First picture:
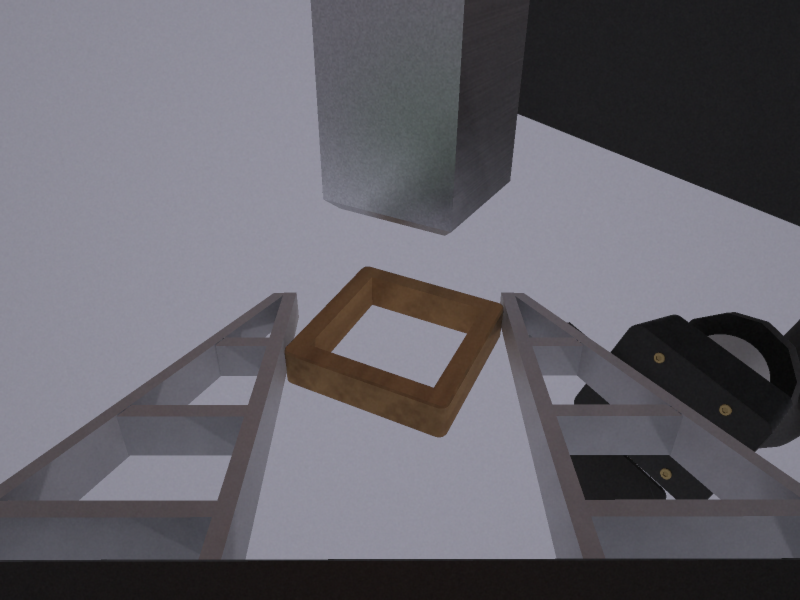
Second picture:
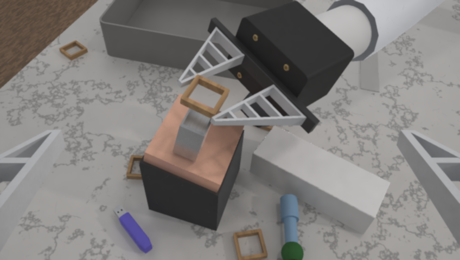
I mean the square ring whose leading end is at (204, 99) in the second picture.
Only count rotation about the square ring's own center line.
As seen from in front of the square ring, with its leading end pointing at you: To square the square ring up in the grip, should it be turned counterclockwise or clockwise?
counterclockwise

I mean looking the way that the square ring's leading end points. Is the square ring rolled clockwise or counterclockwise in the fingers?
counterclockwise

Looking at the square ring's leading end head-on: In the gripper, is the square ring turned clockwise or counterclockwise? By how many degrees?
26 deg clockwise

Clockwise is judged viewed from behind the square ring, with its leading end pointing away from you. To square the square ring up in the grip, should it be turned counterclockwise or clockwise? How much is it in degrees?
26 deg clockwise

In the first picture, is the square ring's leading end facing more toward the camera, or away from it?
toward
